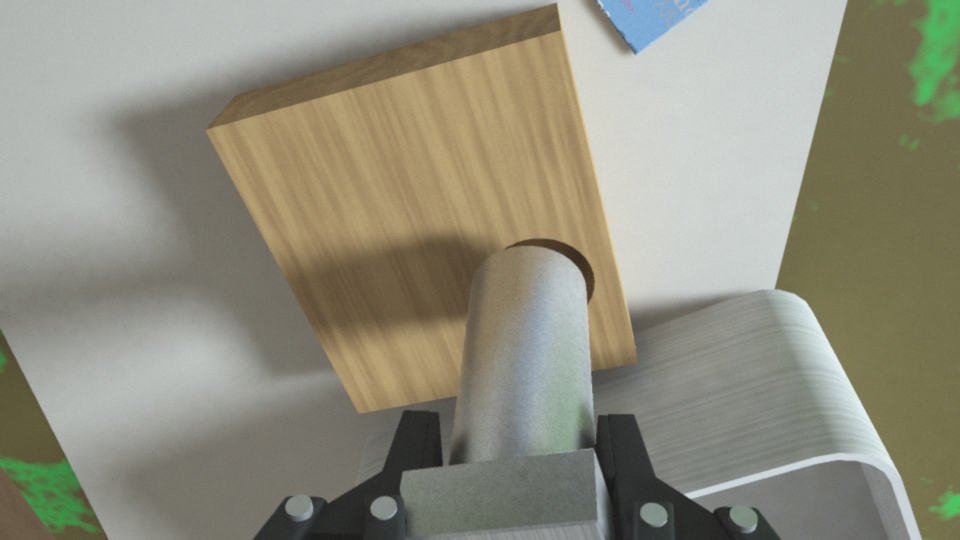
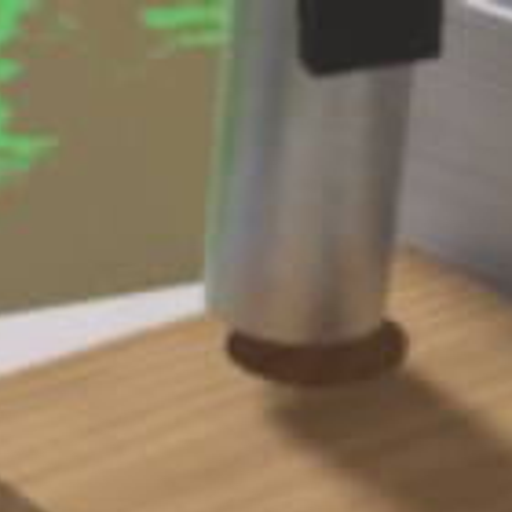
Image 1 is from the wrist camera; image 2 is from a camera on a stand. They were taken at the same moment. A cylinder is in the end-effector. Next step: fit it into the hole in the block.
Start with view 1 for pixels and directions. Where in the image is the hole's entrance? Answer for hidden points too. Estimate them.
(539, 284)
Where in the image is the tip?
(528, 291)
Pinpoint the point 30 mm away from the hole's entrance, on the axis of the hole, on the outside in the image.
(541, 355)
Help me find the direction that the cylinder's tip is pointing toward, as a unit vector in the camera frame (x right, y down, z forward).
[0.07, -0.63, 0.77]
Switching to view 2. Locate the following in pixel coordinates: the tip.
(294, 302)
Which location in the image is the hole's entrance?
(317, 344)
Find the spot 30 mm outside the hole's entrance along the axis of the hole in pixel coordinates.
(318, 178)
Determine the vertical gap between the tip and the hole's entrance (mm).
10 mm
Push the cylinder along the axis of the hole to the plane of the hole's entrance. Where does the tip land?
(294, 357)
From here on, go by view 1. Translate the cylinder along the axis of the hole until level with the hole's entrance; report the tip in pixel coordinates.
(527, 269)
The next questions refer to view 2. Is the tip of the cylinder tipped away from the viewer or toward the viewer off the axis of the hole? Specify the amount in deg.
toward, 0.2 degrees
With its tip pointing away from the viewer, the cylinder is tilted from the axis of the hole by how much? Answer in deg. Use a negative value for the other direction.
-0.2
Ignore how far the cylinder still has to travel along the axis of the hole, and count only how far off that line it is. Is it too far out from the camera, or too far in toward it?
Too far in toward the camera, 5 mm.
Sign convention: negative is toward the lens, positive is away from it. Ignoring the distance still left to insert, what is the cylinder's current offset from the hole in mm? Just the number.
-5
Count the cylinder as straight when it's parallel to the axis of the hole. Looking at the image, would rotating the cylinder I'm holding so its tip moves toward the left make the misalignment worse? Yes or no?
Yes
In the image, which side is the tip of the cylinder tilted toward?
Left
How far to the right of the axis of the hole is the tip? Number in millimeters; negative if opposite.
-4
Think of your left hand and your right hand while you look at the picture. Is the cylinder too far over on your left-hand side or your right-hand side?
It's too far over on the left-hand side.
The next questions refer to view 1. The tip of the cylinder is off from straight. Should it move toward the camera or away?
away
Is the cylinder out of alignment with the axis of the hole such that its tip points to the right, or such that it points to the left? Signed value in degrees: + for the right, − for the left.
1.8
